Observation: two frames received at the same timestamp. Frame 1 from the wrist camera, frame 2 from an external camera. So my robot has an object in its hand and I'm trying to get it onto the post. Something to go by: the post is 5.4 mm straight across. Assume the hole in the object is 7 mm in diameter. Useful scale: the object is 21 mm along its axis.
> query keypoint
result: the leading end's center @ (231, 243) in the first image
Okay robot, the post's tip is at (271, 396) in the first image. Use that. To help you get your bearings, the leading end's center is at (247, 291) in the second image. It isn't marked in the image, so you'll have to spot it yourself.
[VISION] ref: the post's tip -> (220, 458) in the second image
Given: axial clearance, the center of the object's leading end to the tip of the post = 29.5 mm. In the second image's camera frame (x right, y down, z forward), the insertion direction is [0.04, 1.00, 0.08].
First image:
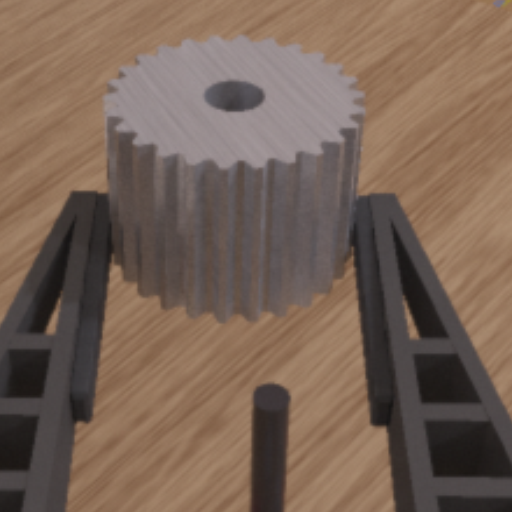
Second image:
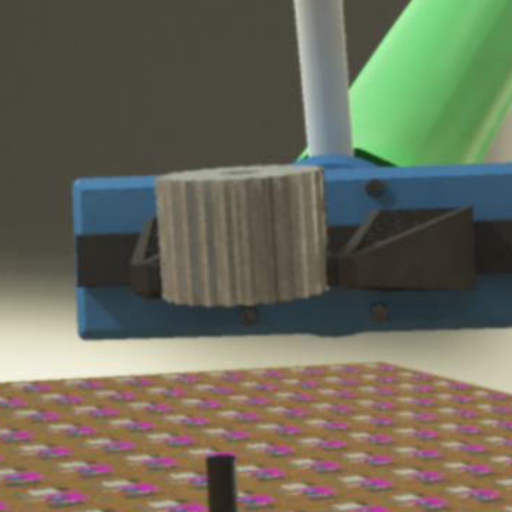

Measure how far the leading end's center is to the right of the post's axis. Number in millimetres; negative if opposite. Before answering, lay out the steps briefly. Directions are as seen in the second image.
Leading end at (247, 291), post at (220, 458)
Gap along the axis ≈ 29.5 mm
Pushed straight on, it lands at (255, 454)
Its miss has a component of 34.6 px to the right
Scale that way ≈ 5.64 px/mm
Offset = 34.6 / 5.64 = 6.1 mm
So: 6.1
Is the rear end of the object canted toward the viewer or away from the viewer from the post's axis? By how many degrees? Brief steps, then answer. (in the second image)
If it were straight, the object would be seen about 82° from end-on
It's seen about 81° from end-on
Its rear end leans 82 - 81 = 1° toward the viewer, so its leading end points away from the viewer
So: toward, 1 degree
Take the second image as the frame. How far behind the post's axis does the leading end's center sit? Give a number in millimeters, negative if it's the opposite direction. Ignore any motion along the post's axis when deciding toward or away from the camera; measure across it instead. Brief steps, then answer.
The second image: leading end at (247, 291), post at (220, 458)
The first image: leading end at (231, 243), post at (271, 396)
Let g be the gap along the axis, d the offset away from the second image's camera, and s the offset to the right in the second image
s ≈ 6.1 mm
In the second image it looks 28.8 mm out along the axis: 0.96 g + 0.27 d = 28.8
In the first image it looks 18.5 mm out along the axis: 0.69 g - 0.7 d - 0.16 s = 18.5
Solving: g = 29.6 mm, d = 1.4 mm
So: 1.4
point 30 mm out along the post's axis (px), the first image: (277, 228)
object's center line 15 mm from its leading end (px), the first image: (233, 141)
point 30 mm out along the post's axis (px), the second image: (212, 291)
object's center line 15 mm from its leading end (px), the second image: (242, 207)
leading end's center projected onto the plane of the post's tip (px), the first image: (229, 409)
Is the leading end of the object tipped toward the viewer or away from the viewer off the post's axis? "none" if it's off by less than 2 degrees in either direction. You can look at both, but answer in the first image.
none
